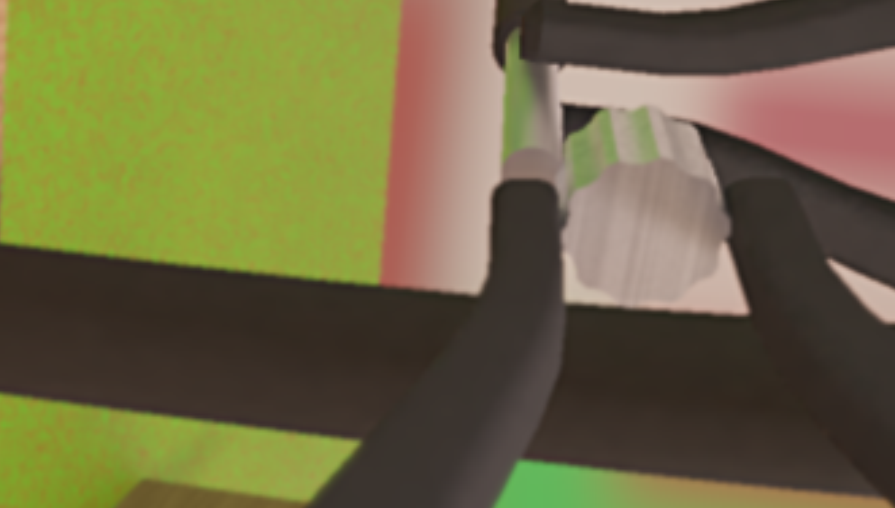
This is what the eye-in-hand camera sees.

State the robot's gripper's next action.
Move the held piece 11.0 mm to the left. Then slide it straight on.
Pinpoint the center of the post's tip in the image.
(531, 176)
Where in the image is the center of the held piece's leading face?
(632, 175)
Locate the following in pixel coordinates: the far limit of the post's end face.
(534, 204)
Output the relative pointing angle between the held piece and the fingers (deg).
0 deg
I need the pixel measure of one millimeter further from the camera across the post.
8.1
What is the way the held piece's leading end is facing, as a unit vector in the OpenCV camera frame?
[0.01, -0.40, 0.91]
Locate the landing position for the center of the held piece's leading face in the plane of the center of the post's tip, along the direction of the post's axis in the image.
(632, 172)
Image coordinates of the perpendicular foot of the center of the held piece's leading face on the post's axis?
(531, 179)
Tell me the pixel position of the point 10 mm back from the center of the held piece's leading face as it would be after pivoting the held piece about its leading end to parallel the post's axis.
(640, 218)
